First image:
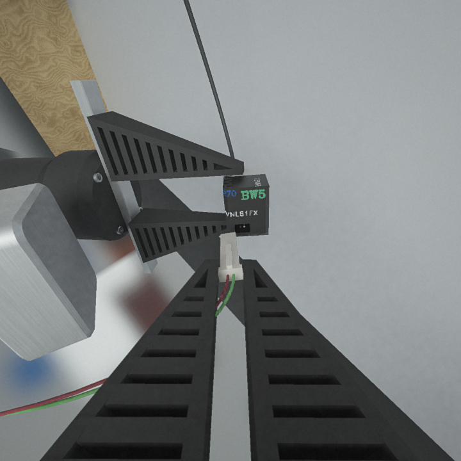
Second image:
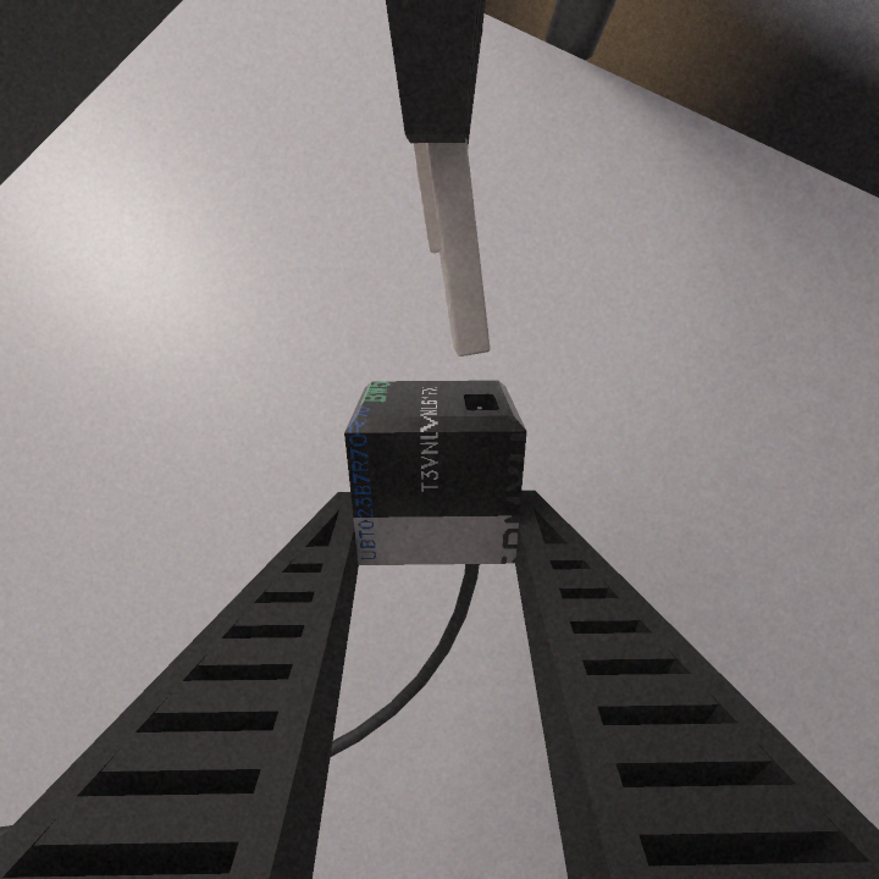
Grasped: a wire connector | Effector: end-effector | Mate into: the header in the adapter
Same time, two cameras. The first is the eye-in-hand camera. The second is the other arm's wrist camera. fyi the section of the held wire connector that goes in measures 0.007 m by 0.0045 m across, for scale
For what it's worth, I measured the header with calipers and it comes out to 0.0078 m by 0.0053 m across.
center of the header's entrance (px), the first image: [242, 228]
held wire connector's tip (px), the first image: [228, 237]
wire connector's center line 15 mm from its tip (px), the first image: [229, 253]
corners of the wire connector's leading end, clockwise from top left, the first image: [220, 233], [235, 231], [236, 240], [222, 242]
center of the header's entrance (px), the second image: [480, 401]
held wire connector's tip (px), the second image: [471, 350]
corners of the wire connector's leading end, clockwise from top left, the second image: [453, 348], [482, 343], [491, 351], [458, 357]
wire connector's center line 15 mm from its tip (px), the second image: [456, 234]
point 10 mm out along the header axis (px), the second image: [482, 341]
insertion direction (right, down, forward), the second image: [0.01, 0.91, 0.43]
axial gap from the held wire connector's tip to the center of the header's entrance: 10 mm
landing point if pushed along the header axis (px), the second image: [469, 417]
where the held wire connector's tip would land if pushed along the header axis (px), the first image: [228, 225]

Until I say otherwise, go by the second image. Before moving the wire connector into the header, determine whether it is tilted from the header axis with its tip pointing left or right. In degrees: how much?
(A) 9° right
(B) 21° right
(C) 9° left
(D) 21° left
A

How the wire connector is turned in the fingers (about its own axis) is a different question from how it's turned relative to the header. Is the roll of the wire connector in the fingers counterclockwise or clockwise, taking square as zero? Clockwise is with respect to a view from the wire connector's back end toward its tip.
counterclockwise

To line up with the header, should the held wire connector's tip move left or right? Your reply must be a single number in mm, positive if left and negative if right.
-2

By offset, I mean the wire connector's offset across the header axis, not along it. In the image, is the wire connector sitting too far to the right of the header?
No

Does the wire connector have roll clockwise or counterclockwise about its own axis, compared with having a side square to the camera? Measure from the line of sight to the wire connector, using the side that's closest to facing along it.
counterclockwise

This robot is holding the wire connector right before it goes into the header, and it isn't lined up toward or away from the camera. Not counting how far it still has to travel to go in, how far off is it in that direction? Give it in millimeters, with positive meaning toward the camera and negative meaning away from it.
+7 mm

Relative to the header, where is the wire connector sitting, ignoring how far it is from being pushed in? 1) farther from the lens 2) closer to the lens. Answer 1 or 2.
2
